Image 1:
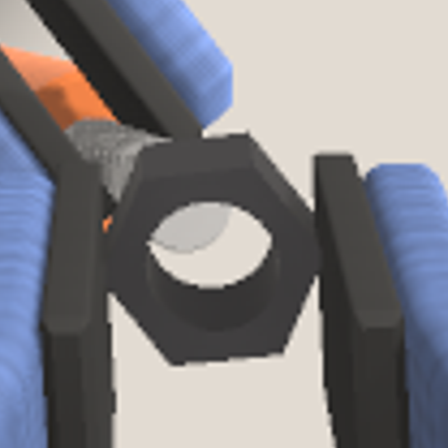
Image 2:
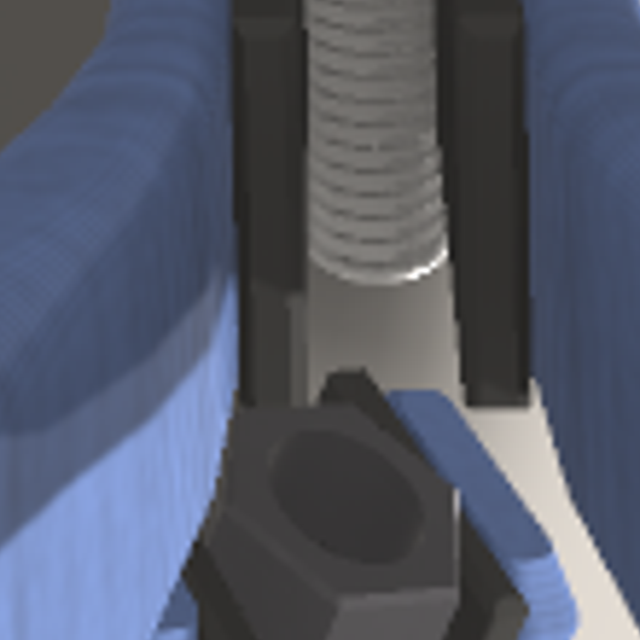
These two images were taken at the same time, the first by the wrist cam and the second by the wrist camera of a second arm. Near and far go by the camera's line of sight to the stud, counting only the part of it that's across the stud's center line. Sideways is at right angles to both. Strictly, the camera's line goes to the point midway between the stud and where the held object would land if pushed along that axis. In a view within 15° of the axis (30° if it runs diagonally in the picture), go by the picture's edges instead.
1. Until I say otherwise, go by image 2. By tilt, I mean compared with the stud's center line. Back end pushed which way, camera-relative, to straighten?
Toward the camera.

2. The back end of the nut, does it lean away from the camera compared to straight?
Yes

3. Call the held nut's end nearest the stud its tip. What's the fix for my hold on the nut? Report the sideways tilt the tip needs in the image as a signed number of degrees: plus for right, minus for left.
-21°

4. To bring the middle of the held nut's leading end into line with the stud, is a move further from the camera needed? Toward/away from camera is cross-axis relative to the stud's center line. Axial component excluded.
Yes

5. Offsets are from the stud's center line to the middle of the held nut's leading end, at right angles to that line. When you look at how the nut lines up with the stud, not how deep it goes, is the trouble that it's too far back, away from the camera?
No

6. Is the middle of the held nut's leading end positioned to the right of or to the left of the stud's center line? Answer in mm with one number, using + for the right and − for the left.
-1.4

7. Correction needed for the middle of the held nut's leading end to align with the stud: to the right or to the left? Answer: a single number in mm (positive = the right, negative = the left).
1.4
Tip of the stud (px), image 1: (184, 200)
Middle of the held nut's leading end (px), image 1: (208, 225)
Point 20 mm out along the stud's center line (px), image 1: (307, 254)
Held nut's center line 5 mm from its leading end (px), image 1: (212, 266)
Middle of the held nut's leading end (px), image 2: (346, 495)
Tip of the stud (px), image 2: (376, 240)
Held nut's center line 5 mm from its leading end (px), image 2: (303, 596)
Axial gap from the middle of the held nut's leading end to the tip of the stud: 10.3 mm
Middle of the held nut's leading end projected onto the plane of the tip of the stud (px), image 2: (340, 257)
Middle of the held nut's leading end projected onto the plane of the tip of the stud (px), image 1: (154, 200)

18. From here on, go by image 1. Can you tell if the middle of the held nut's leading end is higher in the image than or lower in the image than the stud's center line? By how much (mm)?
Lower, 0.7 mm

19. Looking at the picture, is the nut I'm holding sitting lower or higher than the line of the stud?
lower

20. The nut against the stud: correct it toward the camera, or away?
away

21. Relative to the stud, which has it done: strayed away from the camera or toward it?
toward
